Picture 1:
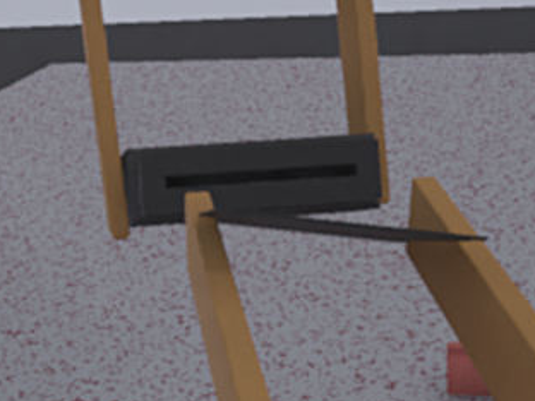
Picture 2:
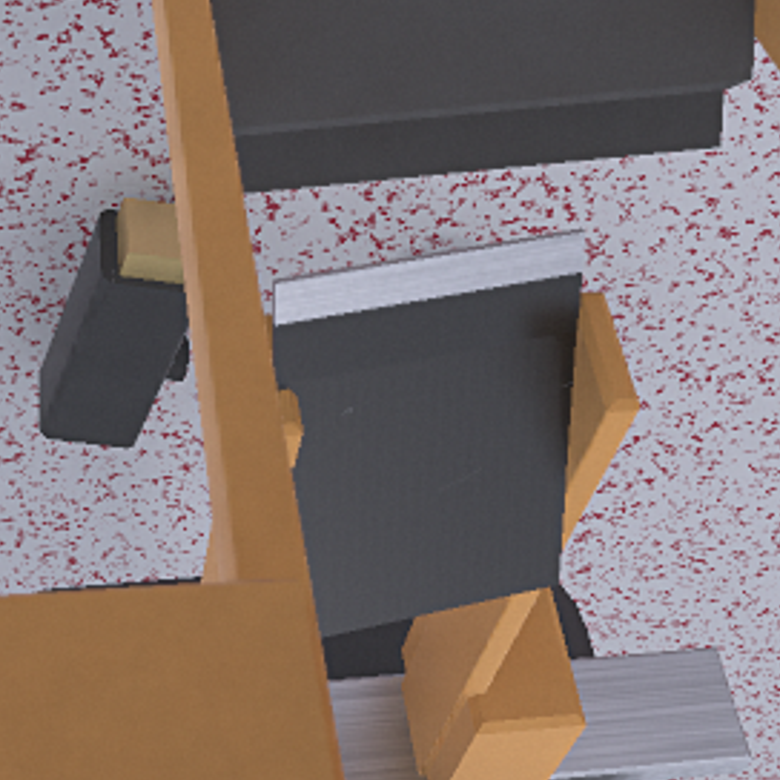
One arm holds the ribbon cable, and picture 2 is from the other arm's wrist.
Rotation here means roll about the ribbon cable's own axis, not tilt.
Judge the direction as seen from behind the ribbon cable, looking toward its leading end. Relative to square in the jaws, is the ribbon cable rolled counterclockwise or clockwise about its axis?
Clockwise

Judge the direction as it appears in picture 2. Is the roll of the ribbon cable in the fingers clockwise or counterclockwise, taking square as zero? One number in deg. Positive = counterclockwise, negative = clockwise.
10
